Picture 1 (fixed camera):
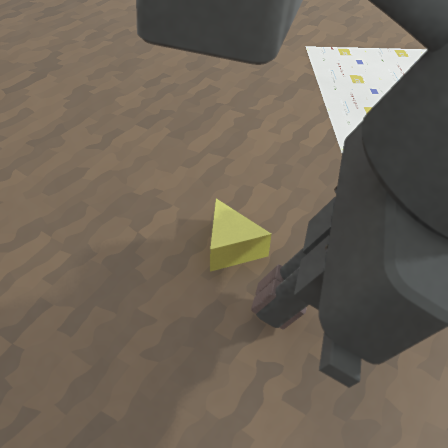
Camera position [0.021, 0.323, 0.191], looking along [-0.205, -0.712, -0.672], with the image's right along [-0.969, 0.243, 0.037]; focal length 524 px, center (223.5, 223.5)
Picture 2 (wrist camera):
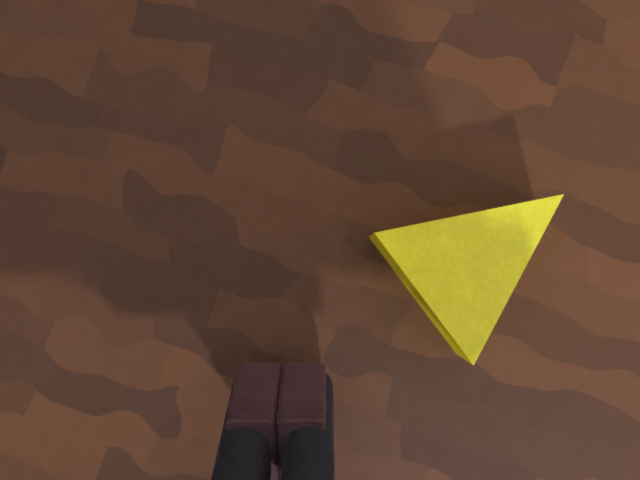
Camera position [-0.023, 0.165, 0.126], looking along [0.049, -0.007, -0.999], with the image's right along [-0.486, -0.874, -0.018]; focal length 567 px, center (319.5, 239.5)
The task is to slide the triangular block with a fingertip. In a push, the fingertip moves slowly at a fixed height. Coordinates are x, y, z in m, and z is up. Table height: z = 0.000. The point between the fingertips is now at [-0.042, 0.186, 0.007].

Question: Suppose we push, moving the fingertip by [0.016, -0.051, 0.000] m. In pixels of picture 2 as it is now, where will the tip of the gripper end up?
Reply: [458, 210]

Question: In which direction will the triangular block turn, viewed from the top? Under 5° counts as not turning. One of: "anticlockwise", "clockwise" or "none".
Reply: clockwise

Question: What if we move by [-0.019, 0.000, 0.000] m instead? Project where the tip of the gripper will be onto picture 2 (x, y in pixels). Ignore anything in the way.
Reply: [328, 478]
